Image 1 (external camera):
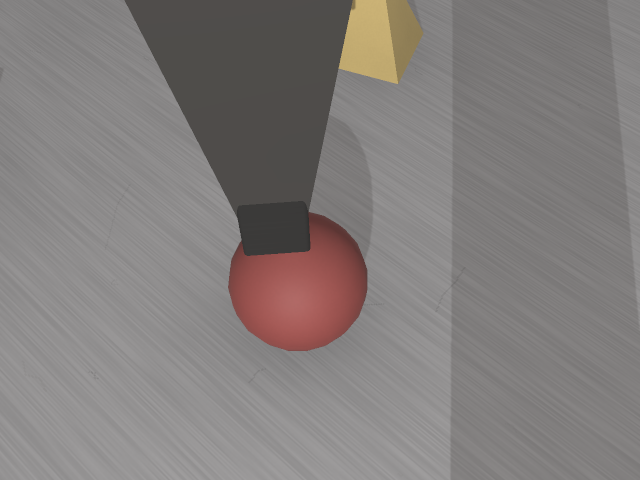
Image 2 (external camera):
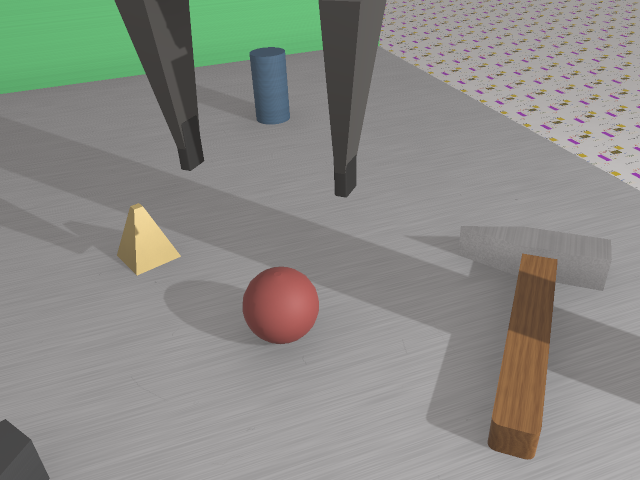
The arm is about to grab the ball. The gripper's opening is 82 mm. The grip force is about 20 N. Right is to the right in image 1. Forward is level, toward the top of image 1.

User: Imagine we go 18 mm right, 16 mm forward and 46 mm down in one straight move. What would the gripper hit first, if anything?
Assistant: Nothing
